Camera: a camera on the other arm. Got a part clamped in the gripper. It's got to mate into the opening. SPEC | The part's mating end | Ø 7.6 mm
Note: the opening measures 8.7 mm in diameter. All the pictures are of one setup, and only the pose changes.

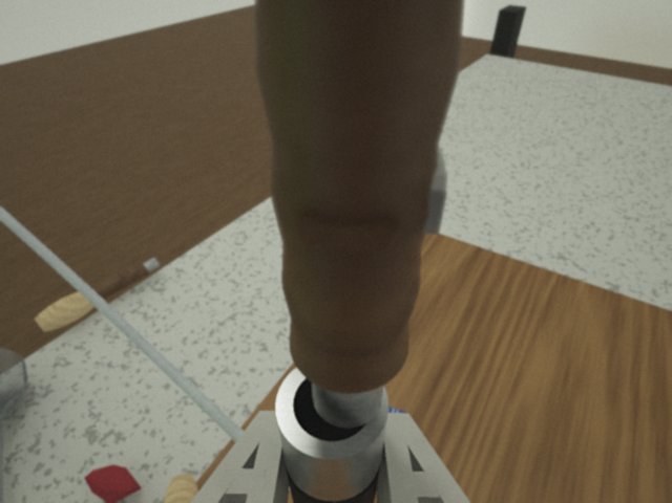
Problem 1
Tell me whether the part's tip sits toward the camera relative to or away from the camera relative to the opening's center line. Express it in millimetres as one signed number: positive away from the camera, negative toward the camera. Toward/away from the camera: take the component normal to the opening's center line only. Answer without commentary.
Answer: 0.7
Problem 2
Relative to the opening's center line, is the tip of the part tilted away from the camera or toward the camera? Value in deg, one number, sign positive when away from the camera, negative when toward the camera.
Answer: 0.0
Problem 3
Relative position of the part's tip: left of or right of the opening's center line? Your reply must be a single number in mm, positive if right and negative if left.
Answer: 1.6
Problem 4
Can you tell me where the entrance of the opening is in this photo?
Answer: (332, 402)
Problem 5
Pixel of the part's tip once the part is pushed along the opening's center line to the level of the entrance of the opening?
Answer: (347, 397)
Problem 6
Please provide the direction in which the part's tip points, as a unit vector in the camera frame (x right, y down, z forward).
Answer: [0.00, 0.76, 0.65]

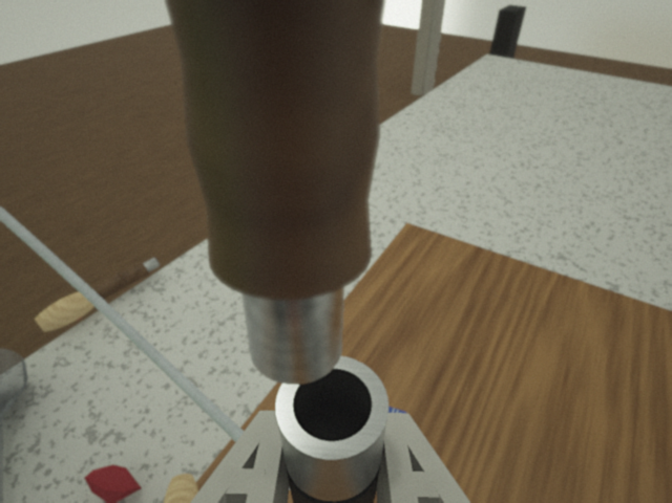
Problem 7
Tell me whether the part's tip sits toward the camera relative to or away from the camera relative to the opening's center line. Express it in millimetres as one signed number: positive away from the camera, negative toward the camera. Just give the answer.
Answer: -2.6
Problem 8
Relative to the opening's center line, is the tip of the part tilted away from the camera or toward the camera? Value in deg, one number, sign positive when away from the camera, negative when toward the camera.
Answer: -7.5
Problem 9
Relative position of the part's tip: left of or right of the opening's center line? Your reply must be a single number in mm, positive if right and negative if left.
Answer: -3.1
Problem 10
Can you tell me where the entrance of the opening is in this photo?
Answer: (332, 402)
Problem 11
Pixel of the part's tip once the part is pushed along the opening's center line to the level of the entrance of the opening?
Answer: (304, 427)
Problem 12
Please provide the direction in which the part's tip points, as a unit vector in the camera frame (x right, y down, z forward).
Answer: [-0.02, 0.84, 0.55]

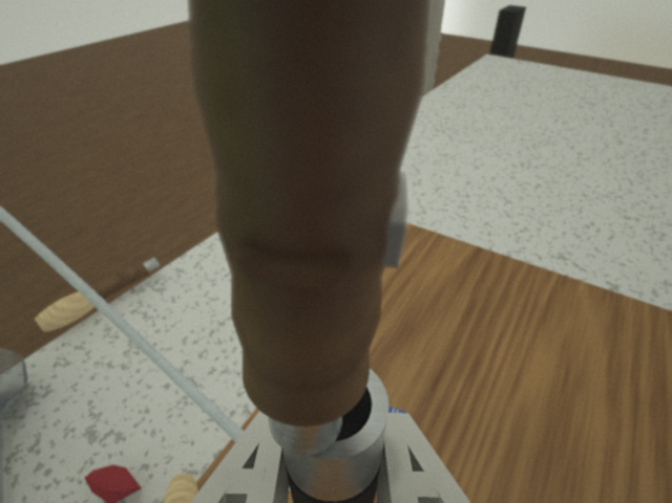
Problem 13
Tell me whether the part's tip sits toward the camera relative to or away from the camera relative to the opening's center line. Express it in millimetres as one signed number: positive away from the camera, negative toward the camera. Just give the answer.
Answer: -2.0
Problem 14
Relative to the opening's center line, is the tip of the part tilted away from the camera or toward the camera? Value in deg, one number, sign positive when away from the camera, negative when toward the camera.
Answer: 0.9
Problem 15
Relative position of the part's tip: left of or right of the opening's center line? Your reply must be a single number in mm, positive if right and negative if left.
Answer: -2.9
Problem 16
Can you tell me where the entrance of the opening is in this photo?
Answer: (332, 402)
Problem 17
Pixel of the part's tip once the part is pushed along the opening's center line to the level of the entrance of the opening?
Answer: (305, 421)
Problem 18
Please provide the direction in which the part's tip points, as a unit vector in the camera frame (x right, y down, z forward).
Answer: [-0.06, 0.75, 0.66]

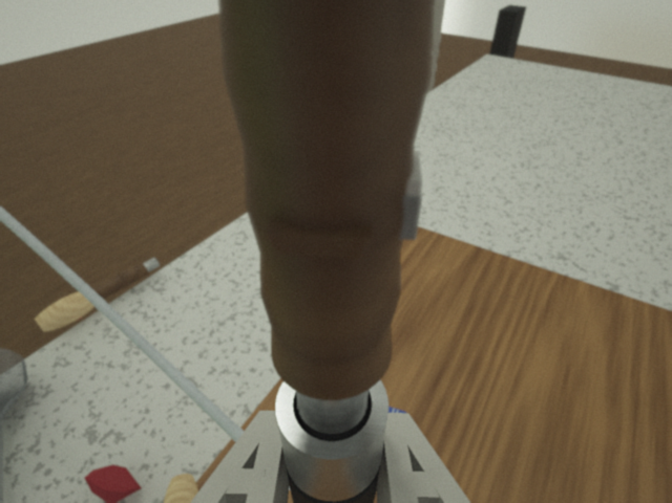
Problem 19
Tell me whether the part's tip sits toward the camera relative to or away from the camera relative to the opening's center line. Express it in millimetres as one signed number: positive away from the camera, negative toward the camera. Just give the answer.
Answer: 0.0
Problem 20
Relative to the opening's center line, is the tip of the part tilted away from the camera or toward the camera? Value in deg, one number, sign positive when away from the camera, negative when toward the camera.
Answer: 0.0
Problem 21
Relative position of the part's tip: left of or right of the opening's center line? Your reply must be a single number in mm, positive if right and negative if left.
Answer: 0.0
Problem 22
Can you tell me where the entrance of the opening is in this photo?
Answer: (332, 402)
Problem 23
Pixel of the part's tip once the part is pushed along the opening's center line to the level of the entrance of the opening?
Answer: (332, 402)
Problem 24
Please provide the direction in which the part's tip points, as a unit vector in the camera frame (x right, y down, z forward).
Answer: [0.00, 0.76, 0.65]

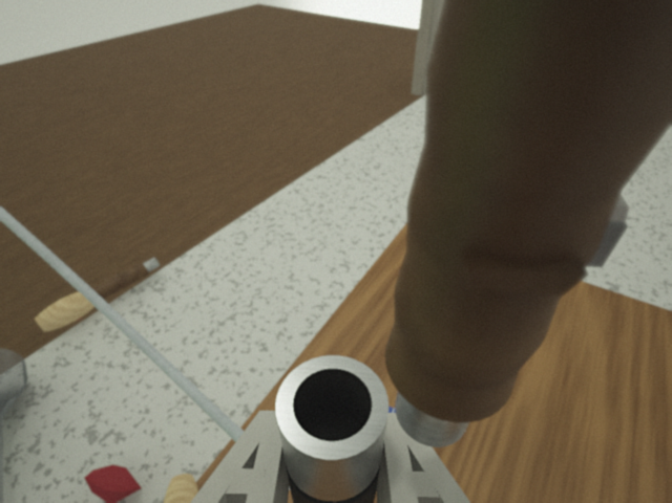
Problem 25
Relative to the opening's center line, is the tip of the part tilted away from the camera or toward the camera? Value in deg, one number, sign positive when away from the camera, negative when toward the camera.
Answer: 3.2
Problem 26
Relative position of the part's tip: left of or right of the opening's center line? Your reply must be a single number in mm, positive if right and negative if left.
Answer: 10.5
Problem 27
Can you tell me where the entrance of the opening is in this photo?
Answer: (332, 402)
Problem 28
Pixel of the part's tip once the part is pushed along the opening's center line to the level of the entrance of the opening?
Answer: (429, 415)
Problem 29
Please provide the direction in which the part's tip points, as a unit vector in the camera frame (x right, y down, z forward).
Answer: [-0.01, 0.72, 0.69]

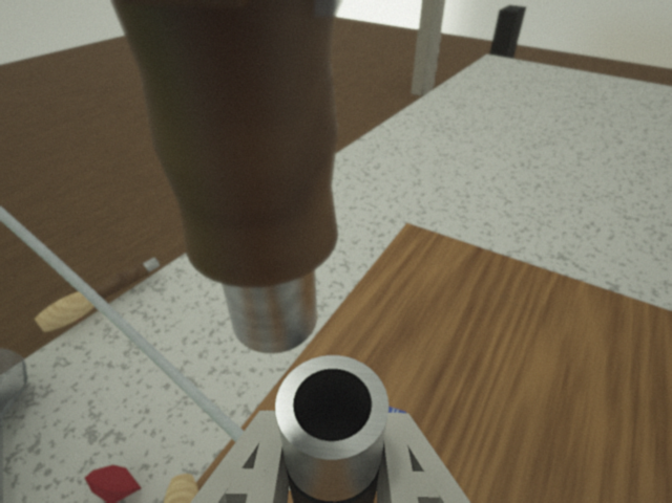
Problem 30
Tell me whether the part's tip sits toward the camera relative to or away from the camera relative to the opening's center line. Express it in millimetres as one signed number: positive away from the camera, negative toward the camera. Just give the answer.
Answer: 1.3
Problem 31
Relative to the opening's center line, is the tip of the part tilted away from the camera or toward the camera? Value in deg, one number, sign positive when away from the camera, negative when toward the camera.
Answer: 0.0
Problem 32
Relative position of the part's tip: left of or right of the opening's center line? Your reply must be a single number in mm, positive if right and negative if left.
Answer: -4.9
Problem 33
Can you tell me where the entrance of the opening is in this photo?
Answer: (332, 402)
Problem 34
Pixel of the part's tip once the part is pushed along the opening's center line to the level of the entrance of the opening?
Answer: (286, 396)
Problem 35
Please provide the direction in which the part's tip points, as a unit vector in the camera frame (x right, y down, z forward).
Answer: [0.00, 0.76, 0.65]

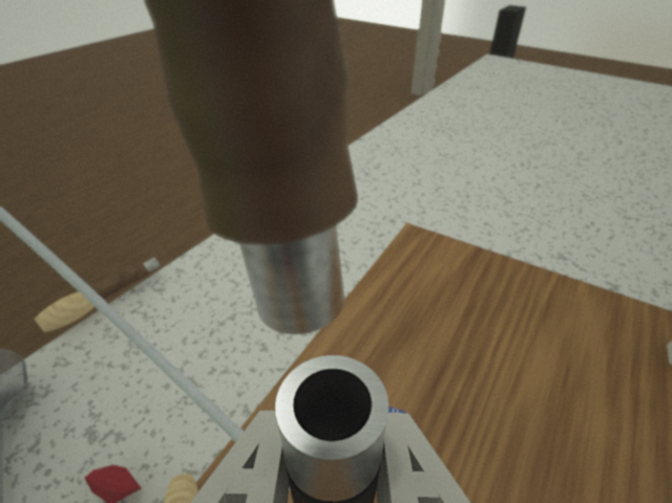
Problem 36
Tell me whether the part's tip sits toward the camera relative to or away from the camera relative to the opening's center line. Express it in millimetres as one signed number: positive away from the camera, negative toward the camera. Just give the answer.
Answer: 0.9
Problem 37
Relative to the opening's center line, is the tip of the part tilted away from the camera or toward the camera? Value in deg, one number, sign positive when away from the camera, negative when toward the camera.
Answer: -7.3
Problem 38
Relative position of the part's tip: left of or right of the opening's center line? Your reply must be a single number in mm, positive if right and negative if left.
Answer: -2.5
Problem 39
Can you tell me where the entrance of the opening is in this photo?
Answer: (332, 402)
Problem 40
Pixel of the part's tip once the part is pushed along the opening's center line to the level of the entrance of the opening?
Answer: (309, 396)
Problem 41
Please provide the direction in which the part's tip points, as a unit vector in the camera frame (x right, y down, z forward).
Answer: [0.10, 0.83, 0.55]

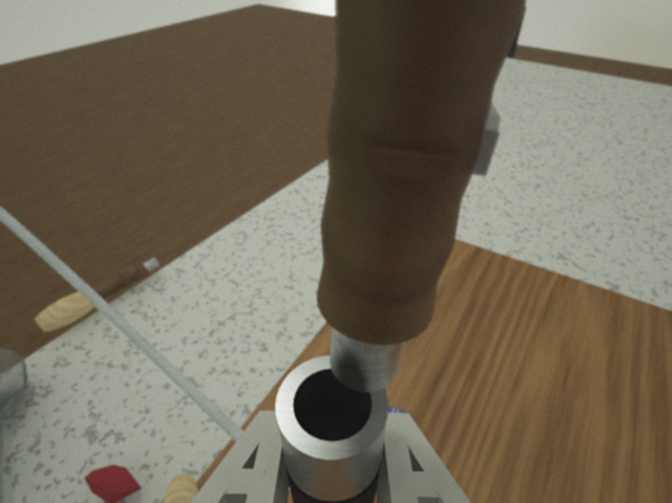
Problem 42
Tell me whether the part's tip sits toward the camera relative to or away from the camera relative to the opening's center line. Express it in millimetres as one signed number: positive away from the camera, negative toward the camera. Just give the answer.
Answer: 3.3
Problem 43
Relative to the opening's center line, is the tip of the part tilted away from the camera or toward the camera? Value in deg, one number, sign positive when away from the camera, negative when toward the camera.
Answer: -3.0
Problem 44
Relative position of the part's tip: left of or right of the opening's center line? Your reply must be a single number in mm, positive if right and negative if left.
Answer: 3.3
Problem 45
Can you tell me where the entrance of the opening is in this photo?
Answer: (332, 402)
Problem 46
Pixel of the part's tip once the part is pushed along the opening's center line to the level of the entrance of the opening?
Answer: (362, 377)
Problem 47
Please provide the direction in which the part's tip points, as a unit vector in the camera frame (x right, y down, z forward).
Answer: [-0.07, 0.79, 0.61]
